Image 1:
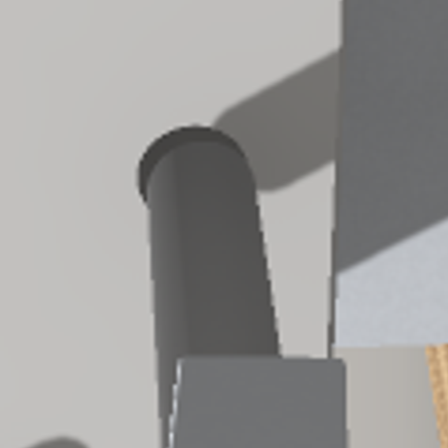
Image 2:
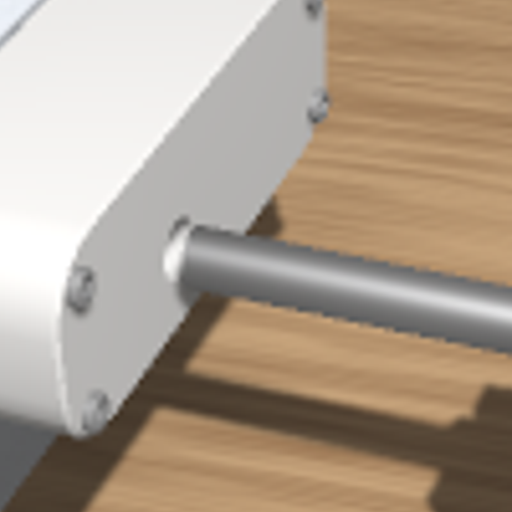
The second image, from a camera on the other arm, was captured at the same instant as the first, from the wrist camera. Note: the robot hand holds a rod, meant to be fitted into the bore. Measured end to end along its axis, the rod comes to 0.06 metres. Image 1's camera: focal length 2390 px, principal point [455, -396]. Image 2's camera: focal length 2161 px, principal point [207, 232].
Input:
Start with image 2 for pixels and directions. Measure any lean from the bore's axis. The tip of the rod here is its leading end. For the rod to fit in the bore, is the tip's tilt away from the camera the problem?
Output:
No

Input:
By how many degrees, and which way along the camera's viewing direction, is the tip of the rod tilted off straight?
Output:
2° toward the camera

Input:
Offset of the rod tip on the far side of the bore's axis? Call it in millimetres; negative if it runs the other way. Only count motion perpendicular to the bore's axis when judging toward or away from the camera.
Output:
+0.2

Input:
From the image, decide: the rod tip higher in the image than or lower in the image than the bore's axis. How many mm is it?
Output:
0.5 mm lower
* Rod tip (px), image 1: [201, 190]
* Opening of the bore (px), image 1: [193, 176]
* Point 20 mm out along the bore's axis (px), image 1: [201, 316]
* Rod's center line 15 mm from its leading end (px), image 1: [211, 289]
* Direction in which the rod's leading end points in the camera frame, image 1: [-0.15, -0.22, 0.96]
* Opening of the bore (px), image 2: [178, 249]
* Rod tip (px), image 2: [193, 256]
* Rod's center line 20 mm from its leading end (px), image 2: [342, 286]
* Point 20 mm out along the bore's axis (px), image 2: [325, 280]
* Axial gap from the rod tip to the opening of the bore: 2.0 mm
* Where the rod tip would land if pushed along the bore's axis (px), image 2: [178, 253]
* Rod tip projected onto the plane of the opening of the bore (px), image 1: [200, 177]
